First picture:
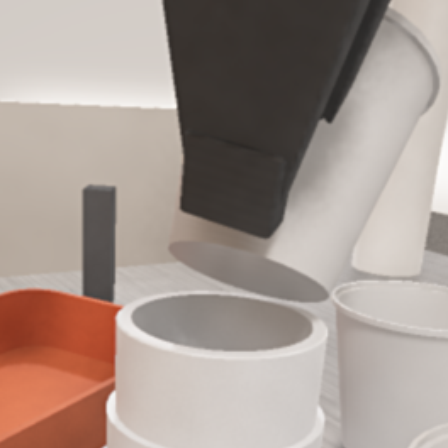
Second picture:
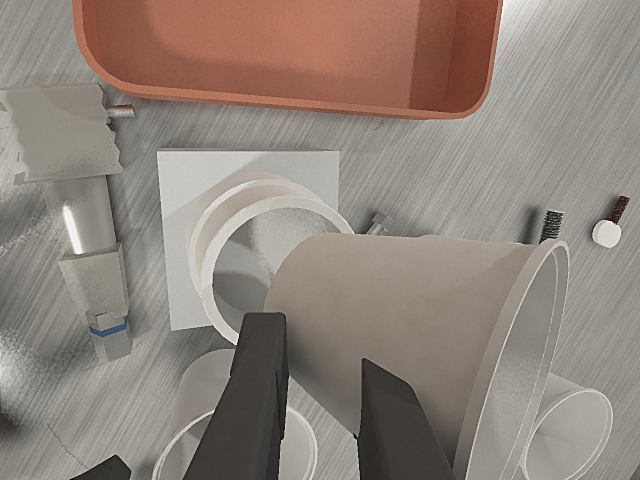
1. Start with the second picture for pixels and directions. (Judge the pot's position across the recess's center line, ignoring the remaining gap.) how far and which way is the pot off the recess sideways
5.3 mm right
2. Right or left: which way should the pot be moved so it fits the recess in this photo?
left
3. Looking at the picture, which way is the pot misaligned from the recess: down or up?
Down
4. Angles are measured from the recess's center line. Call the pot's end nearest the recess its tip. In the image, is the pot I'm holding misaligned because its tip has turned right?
No
